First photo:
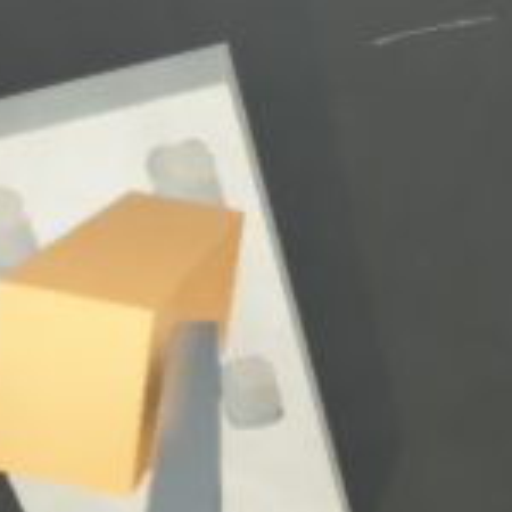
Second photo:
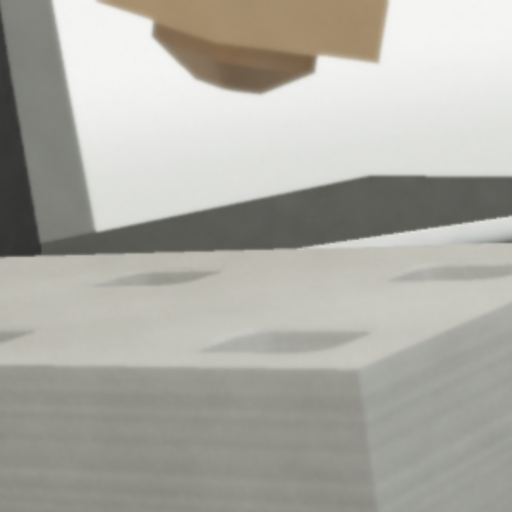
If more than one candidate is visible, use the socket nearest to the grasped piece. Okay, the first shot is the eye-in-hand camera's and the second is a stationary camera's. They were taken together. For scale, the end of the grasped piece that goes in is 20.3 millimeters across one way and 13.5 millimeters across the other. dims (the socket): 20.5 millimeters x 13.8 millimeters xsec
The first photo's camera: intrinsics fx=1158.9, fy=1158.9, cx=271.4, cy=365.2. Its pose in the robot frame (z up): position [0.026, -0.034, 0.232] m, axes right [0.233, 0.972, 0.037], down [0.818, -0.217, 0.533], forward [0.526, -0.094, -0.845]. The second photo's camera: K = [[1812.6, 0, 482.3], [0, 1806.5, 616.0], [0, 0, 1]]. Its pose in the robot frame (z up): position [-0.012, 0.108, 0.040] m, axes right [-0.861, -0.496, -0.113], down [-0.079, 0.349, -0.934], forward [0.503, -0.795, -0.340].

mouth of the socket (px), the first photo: [186, 189]
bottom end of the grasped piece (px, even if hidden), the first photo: [186, 263]
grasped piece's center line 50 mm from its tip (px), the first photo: [112, 340]
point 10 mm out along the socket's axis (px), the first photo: [185, 208]
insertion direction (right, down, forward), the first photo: [-0.04, -0.53, 0.85]
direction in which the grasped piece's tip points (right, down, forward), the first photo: [0.16, -0.32, 0.93]
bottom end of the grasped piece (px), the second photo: [227, 87]
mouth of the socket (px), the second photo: [284, 338]
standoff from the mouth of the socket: 29.9 mm
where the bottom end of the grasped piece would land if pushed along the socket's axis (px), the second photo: [267, 338]
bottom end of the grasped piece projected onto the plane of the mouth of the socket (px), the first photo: [189, 200]

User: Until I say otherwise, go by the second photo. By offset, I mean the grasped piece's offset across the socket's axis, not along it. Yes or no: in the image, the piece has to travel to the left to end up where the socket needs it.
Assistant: No

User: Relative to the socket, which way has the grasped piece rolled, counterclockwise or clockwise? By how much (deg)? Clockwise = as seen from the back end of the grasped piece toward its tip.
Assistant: clockwise, 21°

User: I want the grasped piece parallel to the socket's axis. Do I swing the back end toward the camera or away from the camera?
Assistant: away

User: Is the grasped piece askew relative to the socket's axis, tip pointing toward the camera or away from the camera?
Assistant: away

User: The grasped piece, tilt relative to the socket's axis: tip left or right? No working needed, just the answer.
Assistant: left

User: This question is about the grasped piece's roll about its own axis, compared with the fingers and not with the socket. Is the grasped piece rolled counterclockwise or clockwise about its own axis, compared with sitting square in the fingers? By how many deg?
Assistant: clockwise, 9°

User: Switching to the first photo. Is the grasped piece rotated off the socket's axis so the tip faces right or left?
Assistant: right

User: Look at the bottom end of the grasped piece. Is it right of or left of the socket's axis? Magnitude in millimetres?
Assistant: right, 0.8 mm

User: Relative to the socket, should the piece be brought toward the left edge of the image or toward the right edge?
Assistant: It should be brought toward the left edge.
